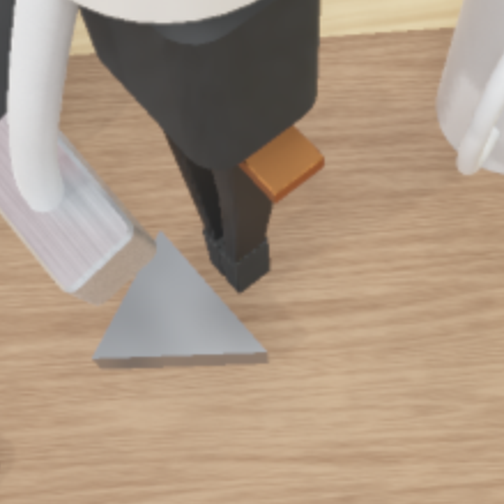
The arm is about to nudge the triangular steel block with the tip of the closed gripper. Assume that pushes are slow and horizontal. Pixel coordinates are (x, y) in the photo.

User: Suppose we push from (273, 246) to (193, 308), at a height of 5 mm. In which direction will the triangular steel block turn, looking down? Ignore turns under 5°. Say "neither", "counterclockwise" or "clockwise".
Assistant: neither
